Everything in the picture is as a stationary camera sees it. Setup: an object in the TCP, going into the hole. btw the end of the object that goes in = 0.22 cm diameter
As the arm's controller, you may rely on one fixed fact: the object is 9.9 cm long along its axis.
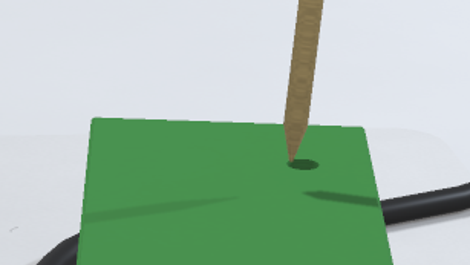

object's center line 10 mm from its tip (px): [304, 52]
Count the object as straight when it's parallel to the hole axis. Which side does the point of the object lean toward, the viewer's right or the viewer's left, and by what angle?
The viewer's left, 4.5°
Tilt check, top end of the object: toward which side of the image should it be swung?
Left
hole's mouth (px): [302, 164]
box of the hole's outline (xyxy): [286, 158, 319, 169]
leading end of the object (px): [291, 161]
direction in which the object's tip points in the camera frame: [-0.14, 0.96, 0.26]
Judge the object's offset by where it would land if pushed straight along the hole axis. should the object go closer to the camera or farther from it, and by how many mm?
farther from the camera, 7 mm
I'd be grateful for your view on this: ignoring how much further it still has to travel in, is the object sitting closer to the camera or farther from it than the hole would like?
closer
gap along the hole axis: 3 mm
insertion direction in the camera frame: [-0.07, 0.90, 0.42]
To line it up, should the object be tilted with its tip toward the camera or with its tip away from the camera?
Tilt it 9.6° with its tip away from the camera.
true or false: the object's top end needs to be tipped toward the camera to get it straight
true
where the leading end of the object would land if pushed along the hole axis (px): [289, 189]
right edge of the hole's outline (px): [319, 165]
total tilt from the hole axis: 10.6°
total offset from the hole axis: 7 mm
